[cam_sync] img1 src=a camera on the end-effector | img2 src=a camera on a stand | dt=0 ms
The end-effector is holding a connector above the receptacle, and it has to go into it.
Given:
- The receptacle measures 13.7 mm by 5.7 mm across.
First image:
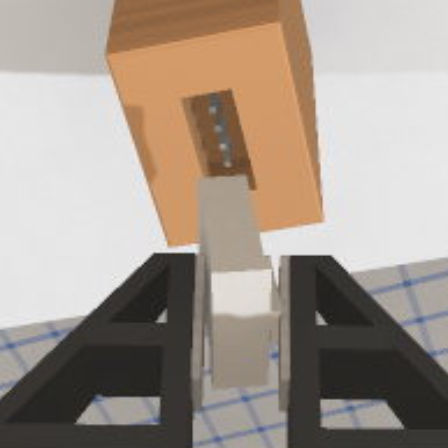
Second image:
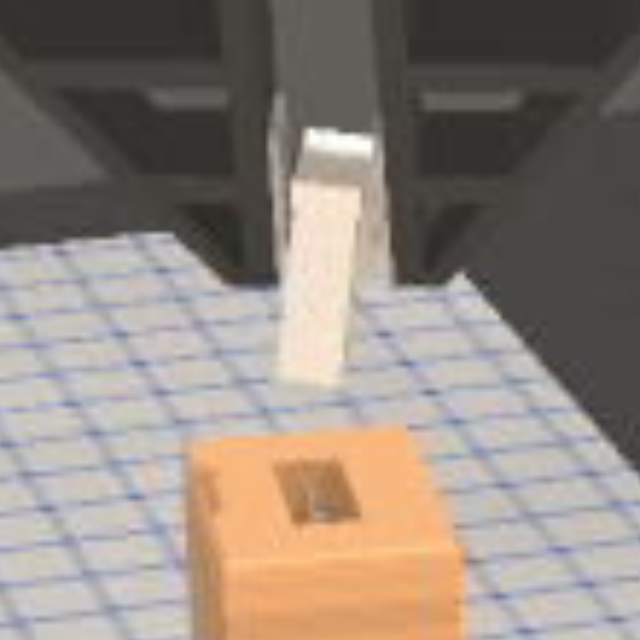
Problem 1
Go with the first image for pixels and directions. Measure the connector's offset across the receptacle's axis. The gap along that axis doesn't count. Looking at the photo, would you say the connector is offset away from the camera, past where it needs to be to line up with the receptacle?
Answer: Yes
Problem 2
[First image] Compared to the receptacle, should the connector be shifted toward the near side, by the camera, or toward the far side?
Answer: Toward the near side, 2.0 mm.
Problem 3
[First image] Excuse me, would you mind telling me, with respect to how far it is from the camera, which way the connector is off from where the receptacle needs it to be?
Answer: Too far from the camera
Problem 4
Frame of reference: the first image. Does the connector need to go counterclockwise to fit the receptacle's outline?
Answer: Yes
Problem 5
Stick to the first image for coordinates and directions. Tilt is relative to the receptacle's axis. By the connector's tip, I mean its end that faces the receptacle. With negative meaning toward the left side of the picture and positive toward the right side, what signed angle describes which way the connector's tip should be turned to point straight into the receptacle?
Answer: +7°
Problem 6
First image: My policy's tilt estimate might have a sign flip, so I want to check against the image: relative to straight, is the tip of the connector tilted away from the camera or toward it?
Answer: The tip is tilted away from the camera.
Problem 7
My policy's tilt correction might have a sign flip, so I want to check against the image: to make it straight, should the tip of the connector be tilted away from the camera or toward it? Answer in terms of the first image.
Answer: The tip should be tilted toward the camera.
